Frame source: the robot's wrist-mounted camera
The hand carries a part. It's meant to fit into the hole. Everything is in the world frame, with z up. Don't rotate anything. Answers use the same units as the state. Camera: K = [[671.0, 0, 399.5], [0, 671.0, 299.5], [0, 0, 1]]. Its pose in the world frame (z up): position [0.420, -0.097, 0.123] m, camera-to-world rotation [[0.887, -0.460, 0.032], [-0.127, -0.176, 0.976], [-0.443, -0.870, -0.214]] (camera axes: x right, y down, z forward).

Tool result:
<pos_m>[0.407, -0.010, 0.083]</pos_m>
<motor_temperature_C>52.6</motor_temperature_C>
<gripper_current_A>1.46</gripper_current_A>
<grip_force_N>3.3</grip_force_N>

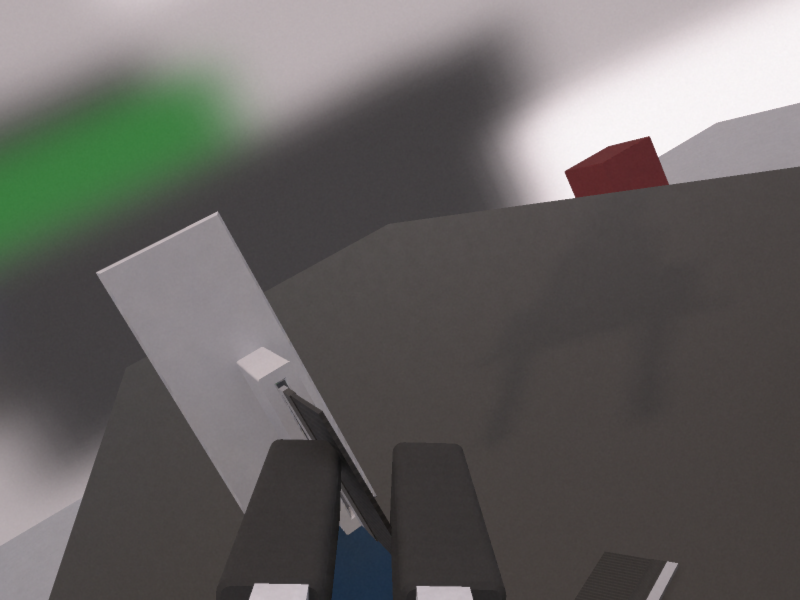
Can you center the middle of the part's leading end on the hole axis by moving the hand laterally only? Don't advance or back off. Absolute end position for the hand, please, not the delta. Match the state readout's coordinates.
[0.407, -0.010, 0.083]
